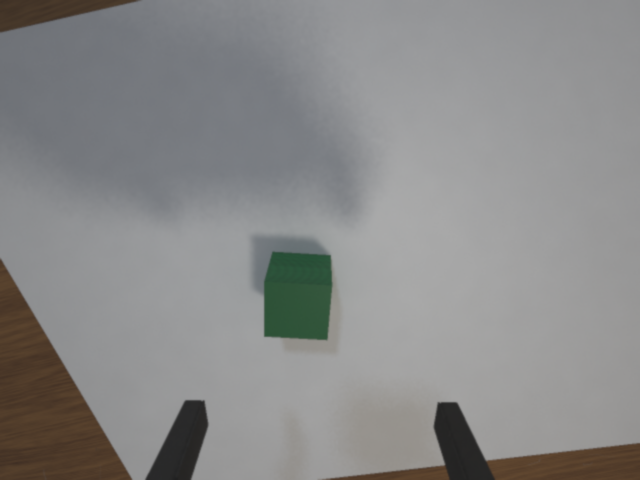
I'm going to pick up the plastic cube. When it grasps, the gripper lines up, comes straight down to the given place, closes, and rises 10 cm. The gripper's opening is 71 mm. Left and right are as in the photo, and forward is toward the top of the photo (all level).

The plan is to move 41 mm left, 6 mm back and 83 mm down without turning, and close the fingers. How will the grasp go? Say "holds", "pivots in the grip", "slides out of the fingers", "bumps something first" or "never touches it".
bumps something first
